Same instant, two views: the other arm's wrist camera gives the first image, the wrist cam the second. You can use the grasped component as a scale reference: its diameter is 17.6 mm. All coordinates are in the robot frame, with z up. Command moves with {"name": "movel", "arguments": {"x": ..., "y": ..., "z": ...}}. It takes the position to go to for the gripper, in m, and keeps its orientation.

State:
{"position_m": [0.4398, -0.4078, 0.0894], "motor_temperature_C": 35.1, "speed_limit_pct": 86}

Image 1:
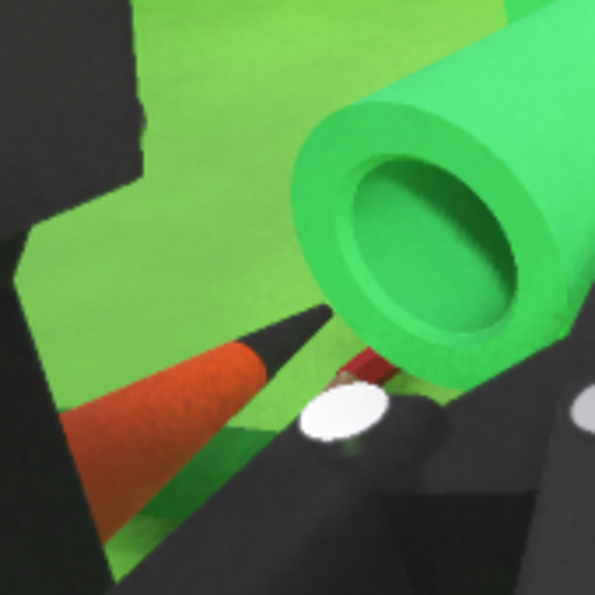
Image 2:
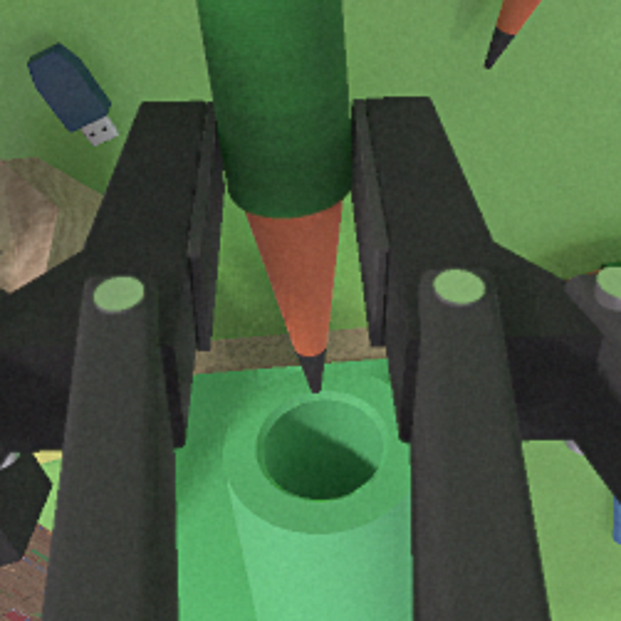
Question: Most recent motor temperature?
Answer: 35.1 C
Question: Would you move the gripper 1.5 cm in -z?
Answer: {"name": "movel", "arguments": {"x": 0.4398, "y": -0.4078, "z": 0.0744}}
